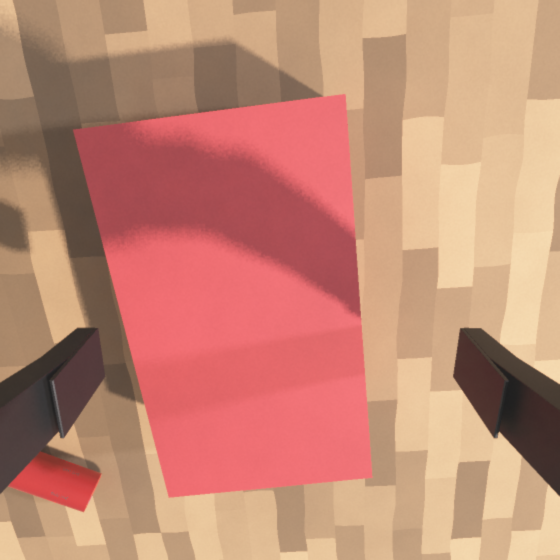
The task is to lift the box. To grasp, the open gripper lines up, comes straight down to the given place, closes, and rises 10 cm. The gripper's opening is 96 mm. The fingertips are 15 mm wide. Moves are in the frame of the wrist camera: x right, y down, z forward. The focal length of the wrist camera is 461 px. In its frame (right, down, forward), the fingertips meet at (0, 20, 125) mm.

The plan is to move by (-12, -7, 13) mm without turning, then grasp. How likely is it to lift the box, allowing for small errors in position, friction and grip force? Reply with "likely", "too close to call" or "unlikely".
likely

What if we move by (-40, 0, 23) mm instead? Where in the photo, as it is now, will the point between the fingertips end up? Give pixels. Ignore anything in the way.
(155, 341)

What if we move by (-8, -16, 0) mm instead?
(249, 293)

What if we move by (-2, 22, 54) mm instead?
(274, 386)

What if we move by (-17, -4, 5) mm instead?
(219, 337)

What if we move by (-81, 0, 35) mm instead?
(45, 336)

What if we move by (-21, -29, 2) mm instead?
(202, 248)
